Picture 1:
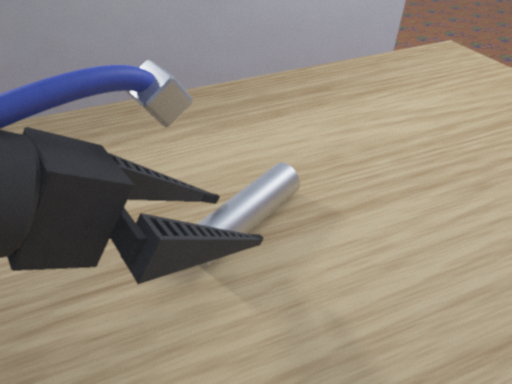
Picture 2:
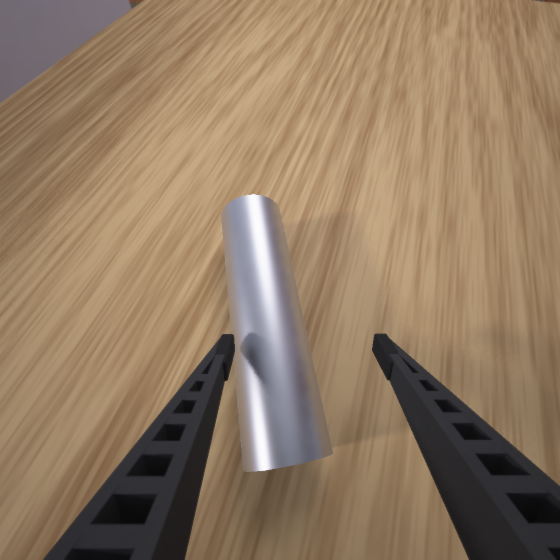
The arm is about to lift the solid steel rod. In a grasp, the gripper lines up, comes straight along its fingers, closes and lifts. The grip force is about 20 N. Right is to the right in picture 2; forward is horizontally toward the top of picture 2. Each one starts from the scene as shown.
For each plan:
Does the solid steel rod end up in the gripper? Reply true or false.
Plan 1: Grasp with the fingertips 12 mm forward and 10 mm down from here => false
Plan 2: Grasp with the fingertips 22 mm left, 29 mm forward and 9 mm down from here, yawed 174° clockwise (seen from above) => false
